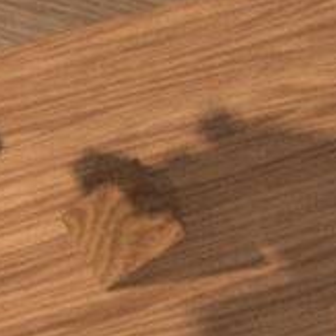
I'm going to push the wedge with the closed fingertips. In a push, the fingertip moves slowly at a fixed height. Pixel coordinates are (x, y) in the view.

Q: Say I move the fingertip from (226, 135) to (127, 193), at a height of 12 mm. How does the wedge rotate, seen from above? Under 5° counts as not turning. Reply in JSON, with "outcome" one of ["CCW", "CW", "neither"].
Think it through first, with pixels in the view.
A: In the view, it goes mostly left.
The center of mass is at (132, 218).
The push's line passes above the center of mass.
Pushing left, above the center of mass, turns it counterclockwise.
Answer: {"outcome": "CCW"}
